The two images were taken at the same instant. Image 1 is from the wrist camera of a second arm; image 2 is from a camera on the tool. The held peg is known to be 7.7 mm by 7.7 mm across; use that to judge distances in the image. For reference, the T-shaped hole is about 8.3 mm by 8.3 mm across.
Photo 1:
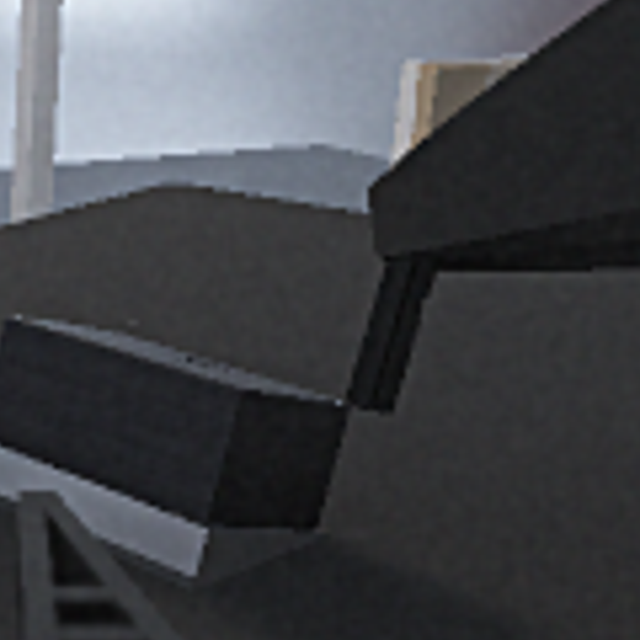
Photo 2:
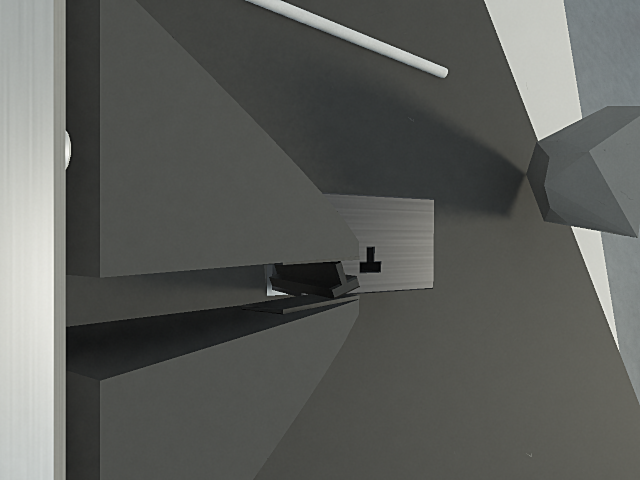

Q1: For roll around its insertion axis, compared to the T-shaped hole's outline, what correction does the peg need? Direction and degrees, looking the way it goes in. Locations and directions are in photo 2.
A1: Clockwise 20°

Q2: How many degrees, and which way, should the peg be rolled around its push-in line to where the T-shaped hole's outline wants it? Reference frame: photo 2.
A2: 20° clockwise.

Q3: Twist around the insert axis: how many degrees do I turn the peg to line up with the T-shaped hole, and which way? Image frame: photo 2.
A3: 20°, clockwise

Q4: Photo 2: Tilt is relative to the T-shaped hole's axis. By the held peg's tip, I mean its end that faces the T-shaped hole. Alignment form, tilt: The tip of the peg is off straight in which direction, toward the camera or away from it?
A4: The tip is off straight by 2° away from the camera.

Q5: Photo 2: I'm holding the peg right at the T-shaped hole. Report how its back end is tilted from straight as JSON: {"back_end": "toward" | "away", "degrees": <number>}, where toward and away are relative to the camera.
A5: {"back_end": "toward", "degrees": 2}

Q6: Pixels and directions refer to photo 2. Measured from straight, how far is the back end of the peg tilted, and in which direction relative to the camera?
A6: 2°, toward the camera

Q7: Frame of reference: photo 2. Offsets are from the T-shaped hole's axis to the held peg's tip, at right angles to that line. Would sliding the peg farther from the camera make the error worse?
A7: No

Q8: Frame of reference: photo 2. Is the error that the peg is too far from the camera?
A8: No

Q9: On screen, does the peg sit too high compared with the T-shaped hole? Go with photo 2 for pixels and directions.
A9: No

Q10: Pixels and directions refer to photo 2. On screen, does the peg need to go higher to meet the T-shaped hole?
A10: Yes
